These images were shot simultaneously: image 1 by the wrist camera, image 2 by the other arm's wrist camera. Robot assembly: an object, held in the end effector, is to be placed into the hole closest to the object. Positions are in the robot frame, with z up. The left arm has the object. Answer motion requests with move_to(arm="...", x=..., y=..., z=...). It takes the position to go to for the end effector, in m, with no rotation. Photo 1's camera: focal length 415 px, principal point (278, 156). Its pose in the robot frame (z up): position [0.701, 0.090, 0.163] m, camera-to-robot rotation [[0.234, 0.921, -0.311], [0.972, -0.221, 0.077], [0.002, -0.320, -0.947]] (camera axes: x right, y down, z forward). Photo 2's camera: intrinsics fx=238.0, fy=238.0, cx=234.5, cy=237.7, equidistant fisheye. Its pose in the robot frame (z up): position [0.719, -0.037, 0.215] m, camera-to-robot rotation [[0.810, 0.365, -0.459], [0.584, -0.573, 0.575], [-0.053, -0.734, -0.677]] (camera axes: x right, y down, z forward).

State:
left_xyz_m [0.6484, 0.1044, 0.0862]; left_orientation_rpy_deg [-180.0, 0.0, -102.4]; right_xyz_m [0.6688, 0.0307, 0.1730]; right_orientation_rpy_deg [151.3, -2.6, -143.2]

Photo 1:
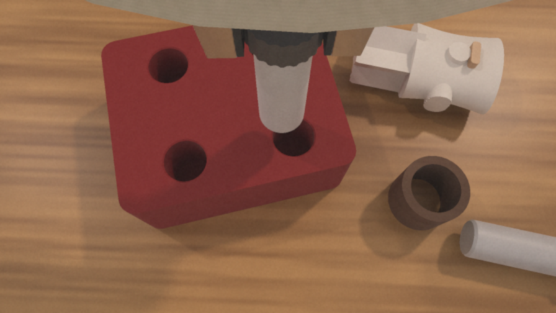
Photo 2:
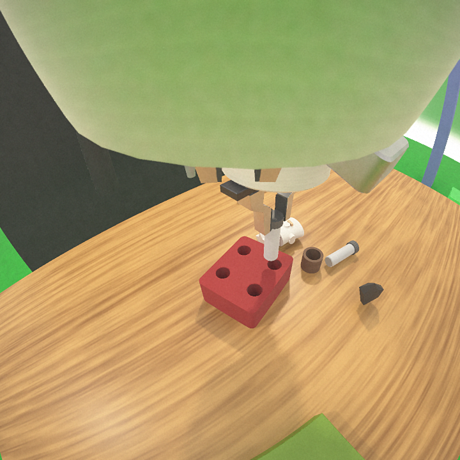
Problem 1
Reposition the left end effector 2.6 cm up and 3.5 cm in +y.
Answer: move_to(arm="left", x=0.6484, y=0.1394, z=0.1122)
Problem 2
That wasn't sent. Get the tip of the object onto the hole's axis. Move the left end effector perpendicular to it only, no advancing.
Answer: move_to(arm="left", x=0.6516, y=0.1079, z=0.0862)
